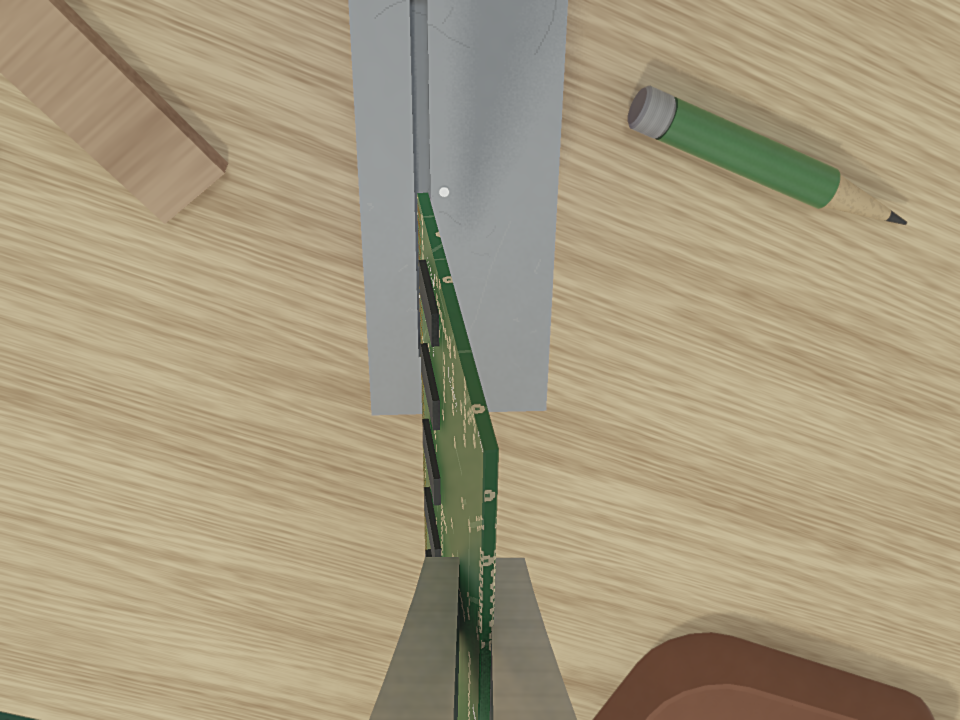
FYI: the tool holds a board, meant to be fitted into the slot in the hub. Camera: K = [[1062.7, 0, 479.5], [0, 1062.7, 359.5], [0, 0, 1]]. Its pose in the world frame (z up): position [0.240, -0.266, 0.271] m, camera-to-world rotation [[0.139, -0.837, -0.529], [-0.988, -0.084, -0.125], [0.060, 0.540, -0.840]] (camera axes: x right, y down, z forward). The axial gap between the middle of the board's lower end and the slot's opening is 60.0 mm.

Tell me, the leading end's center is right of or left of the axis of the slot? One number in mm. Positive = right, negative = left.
-0.6

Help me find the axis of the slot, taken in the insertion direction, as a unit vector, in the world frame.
[0.00, 0.00, -1.00]

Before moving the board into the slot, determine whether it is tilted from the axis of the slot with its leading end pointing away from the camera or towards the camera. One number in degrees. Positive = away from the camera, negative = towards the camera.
-2.1

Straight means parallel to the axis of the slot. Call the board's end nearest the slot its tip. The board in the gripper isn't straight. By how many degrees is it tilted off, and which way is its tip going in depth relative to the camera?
2.1°, tip toward the camera

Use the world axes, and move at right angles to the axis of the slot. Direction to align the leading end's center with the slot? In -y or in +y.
+y

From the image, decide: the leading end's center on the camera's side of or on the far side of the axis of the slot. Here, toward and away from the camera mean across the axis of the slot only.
Far side

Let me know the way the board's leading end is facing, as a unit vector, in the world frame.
[0.02, 0.10, -0.99]

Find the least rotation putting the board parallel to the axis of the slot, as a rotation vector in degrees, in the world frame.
[-6, 1, 0]
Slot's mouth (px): (422, 191)
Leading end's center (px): (426, 410)
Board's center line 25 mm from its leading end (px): (447, 513)
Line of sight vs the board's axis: 37.9°
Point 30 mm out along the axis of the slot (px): (424, 258)
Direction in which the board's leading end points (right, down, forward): [-0.16, -0.56, 0.81]
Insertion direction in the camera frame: [-0.06, -0.54, 0.84]
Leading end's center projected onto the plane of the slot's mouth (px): (421, 246)
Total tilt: 6.1°
